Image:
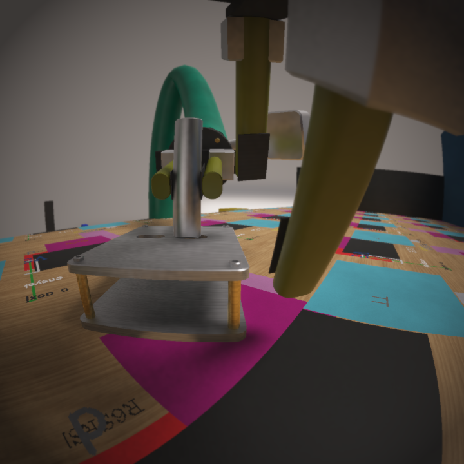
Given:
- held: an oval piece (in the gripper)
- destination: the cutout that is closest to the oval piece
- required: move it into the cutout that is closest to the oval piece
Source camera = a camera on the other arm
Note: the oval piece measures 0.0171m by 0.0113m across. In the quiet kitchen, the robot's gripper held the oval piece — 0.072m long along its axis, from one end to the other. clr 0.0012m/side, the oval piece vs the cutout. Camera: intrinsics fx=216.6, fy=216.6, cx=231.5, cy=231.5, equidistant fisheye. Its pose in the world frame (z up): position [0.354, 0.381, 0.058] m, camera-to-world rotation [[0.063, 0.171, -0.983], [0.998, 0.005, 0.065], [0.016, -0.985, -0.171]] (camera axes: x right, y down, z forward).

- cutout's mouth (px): (192, 236)
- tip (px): (187, 236)
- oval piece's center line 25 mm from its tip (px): (186, 195)
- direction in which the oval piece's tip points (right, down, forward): [-0.02, 0.98, 0.17]
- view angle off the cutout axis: 78.9°
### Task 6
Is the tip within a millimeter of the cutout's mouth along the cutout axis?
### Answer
yes
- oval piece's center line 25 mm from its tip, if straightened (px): (186, 195)
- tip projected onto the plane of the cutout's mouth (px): (187, 237)
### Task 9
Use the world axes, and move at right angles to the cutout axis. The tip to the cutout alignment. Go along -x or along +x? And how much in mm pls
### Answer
Can't tell exactly from this view: somewhere between 6.0 mm -x and 6.0 mm +x. I'd look again from closer, or from another side.
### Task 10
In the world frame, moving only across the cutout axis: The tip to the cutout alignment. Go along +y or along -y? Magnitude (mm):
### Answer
3.1 mm +y
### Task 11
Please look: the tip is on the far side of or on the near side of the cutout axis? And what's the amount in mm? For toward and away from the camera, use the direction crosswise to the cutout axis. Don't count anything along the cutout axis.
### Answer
Can't tell exactly from this view: somewhere between 5.0 mm to the near side and 8.0 mm to the far side. I'd look again from closer, or from another side.
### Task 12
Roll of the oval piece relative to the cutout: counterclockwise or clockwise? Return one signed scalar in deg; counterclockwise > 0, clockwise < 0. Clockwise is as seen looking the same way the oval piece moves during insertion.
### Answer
0.0
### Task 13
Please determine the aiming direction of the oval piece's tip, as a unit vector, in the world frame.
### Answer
[0.00, 0.00, -1.00]
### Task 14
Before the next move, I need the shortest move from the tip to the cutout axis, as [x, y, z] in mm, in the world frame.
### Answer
[-1.8, 3.1, 0.0]
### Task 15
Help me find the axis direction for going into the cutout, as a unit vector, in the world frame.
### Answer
[0.00, 0.00, -1.00]
